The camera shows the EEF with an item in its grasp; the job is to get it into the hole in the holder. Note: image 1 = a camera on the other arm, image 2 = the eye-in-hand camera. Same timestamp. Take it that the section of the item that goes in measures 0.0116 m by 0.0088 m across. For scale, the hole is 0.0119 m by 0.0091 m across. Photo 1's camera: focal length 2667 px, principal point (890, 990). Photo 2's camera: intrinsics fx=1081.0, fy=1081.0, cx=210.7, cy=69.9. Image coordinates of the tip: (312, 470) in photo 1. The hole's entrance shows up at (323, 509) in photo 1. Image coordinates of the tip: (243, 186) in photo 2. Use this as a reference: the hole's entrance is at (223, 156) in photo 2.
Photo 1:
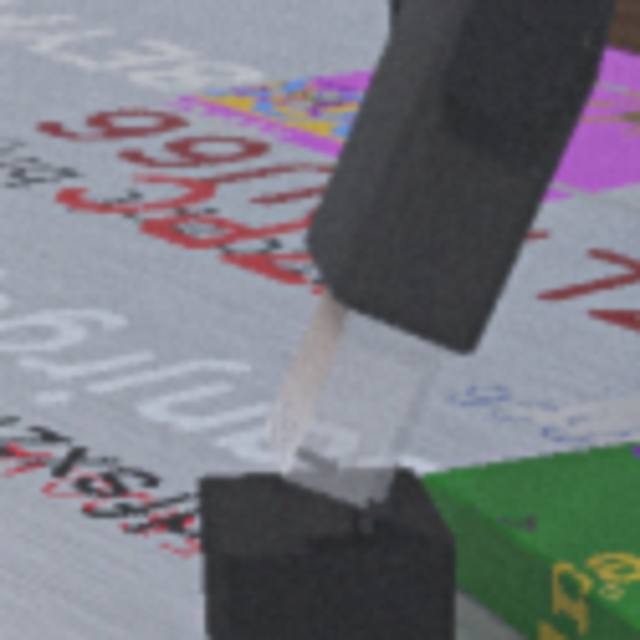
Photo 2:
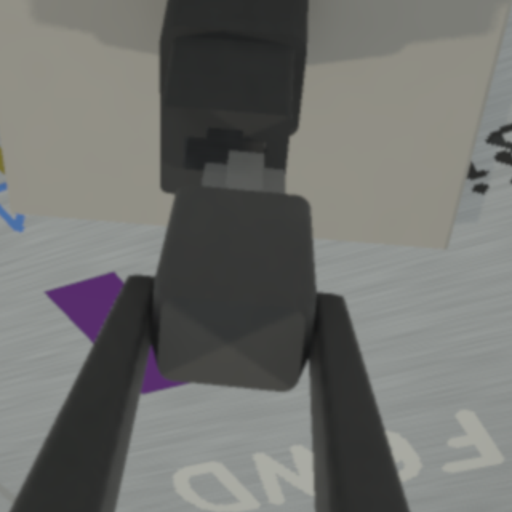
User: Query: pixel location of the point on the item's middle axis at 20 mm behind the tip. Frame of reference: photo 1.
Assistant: (410, 243)
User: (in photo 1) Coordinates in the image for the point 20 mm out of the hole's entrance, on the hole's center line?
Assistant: (314, 269)
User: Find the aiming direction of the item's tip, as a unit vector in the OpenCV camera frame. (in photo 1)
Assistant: [-0.46, 0.83, 0.33]
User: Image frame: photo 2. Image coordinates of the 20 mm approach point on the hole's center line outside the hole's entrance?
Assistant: (212, 261)
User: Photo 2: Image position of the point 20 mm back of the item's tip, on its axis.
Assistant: (238, 246)
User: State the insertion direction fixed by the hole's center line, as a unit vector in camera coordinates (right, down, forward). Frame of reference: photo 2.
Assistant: [0.08, -0.65, 0.75]
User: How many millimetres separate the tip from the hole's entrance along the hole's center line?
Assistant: 4.6 mm
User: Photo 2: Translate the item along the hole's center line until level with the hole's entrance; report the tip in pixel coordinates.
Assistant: (245, 164)
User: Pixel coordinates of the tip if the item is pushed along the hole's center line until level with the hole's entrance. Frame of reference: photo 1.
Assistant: (314, 524)
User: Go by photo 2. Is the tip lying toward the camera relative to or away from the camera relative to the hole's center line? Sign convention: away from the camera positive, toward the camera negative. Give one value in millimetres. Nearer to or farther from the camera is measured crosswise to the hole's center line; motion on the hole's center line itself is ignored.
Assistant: +1.2
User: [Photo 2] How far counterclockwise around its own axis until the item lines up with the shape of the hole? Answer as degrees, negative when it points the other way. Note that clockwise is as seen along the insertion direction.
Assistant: +1
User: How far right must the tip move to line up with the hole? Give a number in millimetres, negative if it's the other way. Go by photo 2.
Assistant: -3.4
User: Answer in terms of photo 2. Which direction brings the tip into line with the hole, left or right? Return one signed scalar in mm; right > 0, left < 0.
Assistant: -3.4
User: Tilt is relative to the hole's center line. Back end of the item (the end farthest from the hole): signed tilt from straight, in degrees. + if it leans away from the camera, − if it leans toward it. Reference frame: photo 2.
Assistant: -25°
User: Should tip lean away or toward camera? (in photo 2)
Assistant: toward
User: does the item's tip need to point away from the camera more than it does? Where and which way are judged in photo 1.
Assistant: yes
